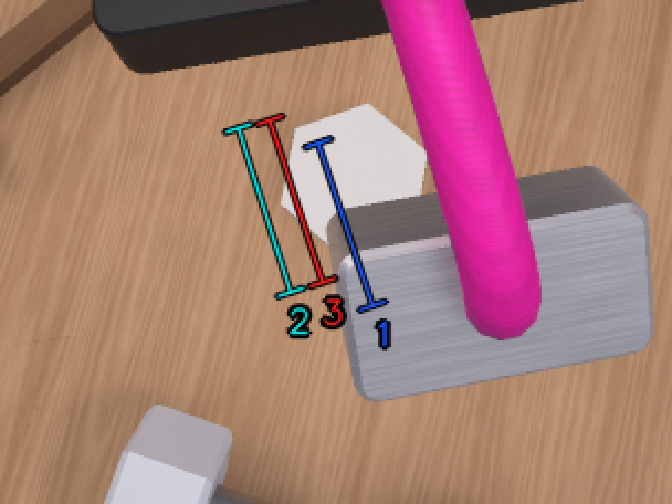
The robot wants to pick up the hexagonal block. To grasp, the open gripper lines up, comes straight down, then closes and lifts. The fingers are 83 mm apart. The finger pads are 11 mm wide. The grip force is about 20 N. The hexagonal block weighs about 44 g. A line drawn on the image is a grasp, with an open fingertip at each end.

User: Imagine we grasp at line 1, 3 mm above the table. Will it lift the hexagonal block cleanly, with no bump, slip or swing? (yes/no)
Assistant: no
